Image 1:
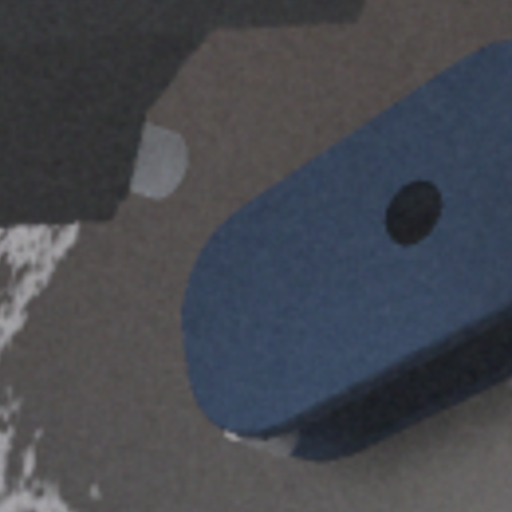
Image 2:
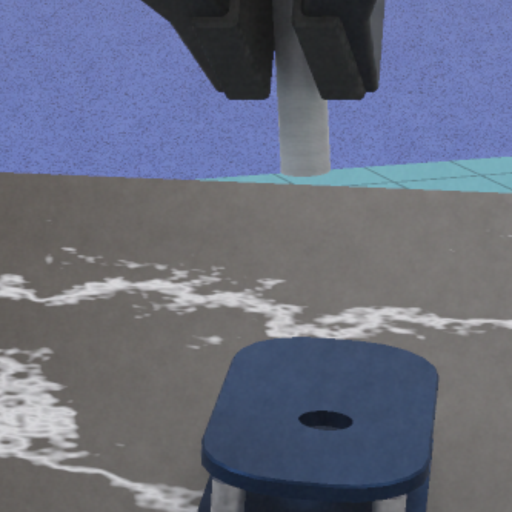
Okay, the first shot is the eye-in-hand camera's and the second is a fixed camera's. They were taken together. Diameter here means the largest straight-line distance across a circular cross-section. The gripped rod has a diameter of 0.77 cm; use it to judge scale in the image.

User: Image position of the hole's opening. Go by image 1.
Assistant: (413, 212)
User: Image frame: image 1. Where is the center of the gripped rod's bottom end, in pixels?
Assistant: (162, 165)
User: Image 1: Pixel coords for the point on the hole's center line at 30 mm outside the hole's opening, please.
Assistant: (243, 126)
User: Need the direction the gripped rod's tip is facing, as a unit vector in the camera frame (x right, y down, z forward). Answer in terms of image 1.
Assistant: [0.80, 0.24, 0.55]
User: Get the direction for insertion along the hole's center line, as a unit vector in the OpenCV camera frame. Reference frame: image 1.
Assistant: [0.81, 0.34, 0.49]
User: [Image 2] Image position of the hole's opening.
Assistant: (325, 420)
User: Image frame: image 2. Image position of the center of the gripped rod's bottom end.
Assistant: (305, 170)
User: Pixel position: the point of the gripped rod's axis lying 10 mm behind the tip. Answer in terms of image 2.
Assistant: (302, 107)
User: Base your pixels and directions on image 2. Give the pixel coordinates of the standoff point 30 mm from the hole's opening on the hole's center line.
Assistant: (339, 238)
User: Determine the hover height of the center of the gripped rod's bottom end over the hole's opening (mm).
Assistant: 38.8
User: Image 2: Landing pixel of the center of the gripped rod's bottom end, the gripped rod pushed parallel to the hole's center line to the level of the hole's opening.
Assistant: (290, 405)
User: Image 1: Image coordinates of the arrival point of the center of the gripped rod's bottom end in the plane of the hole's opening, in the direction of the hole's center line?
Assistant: (390, 273)
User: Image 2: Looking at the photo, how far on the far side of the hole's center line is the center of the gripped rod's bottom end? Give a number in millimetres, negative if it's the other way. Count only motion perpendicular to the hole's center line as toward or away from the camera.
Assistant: +5.6
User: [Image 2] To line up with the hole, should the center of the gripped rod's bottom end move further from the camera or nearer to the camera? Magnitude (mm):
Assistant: 5.6 mm nearer
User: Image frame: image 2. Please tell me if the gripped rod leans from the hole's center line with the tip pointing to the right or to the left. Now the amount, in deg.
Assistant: 6° right
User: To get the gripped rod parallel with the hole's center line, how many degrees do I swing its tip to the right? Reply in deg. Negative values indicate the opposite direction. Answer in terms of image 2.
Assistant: -6
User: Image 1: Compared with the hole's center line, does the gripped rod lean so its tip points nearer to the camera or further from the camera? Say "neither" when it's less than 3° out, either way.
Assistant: further
